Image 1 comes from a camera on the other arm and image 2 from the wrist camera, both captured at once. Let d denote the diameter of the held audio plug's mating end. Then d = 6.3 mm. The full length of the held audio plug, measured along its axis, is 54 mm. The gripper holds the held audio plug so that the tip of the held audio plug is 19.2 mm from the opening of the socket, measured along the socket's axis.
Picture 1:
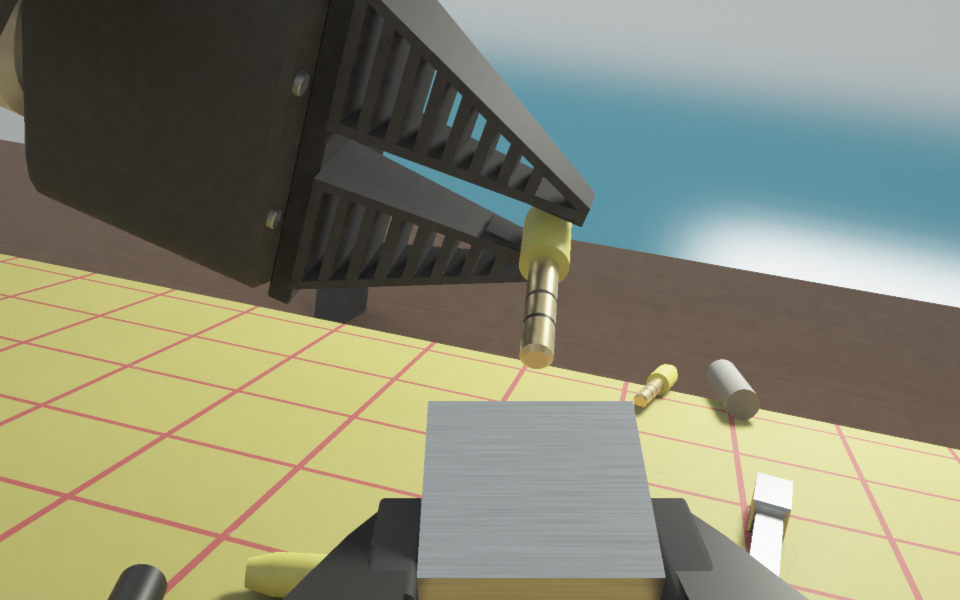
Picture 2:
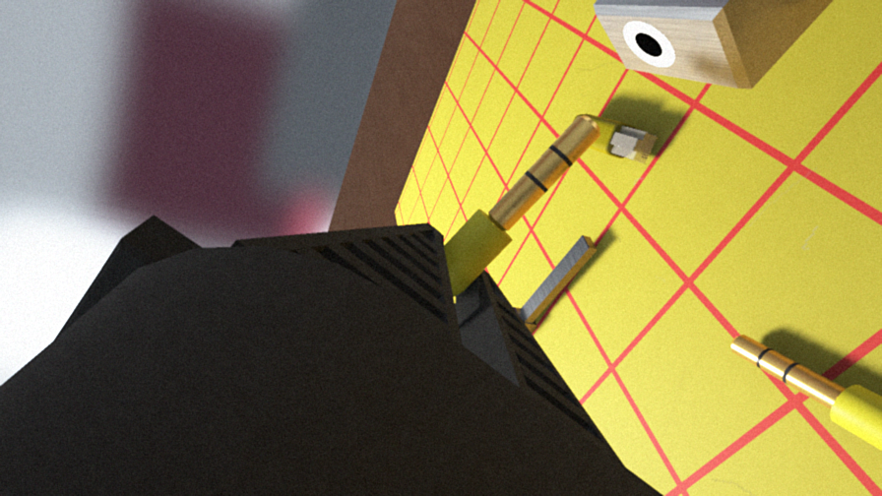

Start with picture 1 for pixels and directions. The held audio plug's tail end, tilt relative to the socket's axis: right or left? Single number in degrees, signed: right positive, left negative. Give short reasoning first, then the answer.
Tip at (536, 359)
30 mm back along its center line: (544, 265)
If it were straight, that would be at (528, 260)
The difference has a component of 14.8 px right
At about 4.76 px/mm, that's 14.8 / 4.76 = 3.1 mm
Its tail end leans asin(3.1 / 30) = 6° that way, so its tip points left
Answer: 6
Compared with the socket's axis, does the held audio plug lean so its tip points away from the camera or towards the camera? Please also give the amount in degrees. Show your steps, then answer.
Tip at (536, 359)
30 mm back along its center line: (544, 265)
If it were straight, that would be at (528, 260)
The difference has a component of 5.6 px away from the camera
At about 3.76 px/mm, that's 5.6 / 3.76 = 1.5 mm
Its tail end leans asin(1.5 / 30) = 3° that way, so its tip points towards the camera
Answer: 3 deg towards
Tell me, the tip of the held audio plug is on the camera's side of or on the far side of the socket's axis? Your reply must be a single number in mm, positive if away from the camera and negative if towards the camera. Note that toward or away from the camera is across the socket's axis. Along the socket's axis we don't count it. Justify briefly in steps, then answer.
Picture 1: tip at (536, 359), socket at (547, 432)
Picture 2: tip at (592, 122), socket at (648, 44)
Let g be the gap along the axis, d the offset away from picture 1's camera, and s the offset to the right in picture 1
s ≈ -1.0 mm
In picture 1 it looks 13.2 mm out along the axis: 0.75 g - 0.66 d = 13.2
In picture 2 it looks 17.4 mm out along the axis: 0.89 g + 0.32 d + 0.32 s = 17.4
Solving: g = 19.2 mm, d = 1.9 mm
Answer: 1.9
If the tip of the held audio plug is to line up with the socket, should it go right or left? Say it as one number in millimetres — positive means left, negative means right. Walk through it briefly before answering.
Tip at (536, 359), socket at (547, 432)
Gap along the axis ≈ 19.2 mm
Pushed straight in, it lands at (541, 440)
Its miss has a component of 5.8 px left
Scale that way ≈ 6.04 px/mm
Offset = 5.8 / 6.04 = 1.0 mm
Answer: -1.0
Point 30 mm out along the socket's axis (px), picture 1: (537, 313)
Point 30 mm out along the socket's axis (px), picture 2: (551, 154)
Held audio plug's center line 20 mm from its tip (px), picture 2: (526, 191)
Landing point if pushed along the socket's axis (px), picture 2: (654, 52)
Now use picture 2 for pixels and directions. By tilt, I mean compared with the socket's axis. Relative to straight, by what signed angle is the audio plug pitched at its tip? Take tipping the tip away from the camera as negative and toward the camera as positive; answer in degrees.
+6°
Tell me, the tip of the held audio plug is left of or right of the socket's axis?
Right
